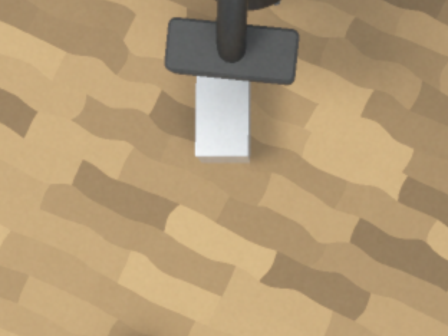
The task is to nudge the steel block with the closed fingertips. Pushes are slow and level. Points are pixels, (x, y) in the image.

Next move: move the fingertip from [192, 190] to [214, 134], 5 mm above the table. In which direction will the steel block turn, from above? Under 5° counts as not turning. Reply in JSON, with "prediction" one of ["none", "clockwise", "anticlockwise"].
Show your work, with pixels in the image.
In the image, it goes mostly up.
The center of mass is at [224, 102]. Projected to the push's height, it's at [226, 106].
The push's line passes through the center of mass.
Pushing up, through the center of mass, slides it with almost no turn.
Answer: {"prediction": "none"}
